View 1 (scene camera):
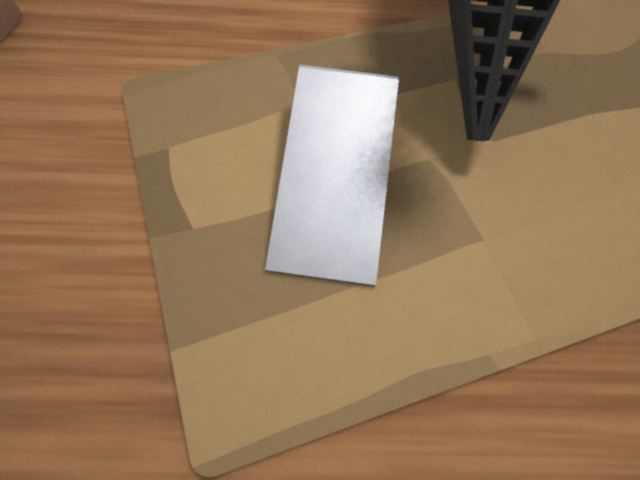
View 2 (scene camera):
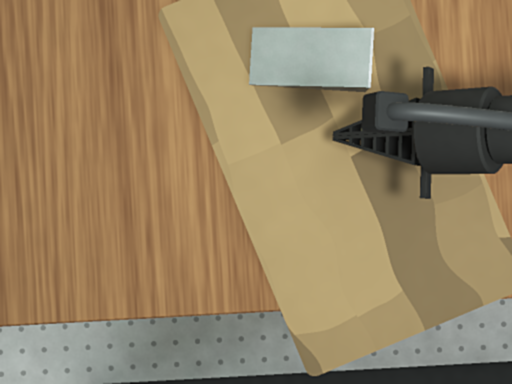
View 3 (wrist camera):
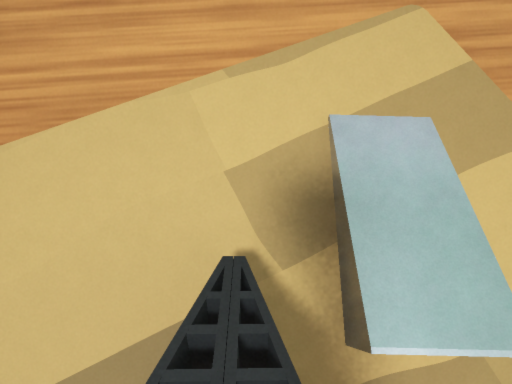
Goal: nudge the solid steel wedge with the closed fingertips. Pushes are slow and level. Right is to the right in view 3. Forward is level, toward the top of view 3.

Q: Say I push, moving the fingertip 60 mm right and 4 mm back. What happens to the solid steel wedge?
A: It slides, and turns counterclockwise by about 20° (seen from above).

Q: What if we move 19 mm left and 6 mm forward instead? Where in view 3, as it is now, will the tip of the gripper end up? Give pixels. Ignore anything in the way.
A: (186, 251)

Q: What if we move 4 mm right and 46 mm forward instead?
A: (245, 162)

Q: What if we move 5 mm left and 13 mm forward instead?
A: (223, 233)
